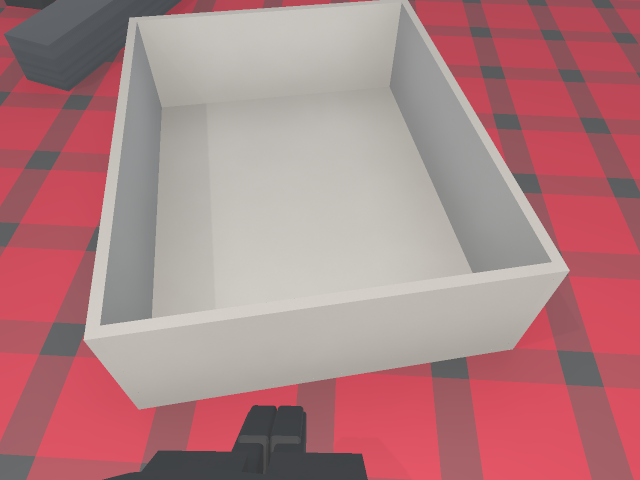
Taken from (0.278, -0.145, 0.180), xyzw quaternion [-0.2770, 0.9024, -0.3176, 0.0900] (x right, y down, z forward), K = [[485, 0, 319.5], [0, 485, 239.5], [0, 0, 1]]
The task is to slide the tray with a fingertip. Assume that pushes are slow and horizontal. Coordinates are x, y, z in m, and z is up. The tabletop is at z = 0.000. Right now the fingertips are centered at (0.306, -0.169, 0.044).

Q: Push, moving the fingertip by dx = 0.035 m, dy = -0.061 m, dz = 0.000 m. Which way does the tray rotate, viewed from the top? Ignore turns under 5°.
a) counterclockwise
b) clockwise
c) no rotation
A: c

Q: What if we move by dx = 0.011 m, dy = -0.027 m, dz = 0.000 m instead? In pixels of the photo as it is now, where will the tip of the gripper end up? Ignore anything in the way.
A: (301, 353)

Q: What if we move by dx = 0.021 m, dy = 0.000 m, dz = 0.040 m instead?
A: (186, 345)

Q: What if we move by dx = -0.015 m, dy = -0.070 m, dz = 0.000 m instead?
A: (441, 294)

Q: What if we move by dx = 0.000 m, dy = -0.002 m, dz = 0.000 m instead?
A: (281, 447)

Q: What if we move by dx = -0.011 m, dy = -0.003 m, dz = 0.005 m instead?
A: (316, 463)

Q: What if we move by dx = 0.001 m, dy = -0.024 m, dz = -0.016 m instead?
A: (321, 400)
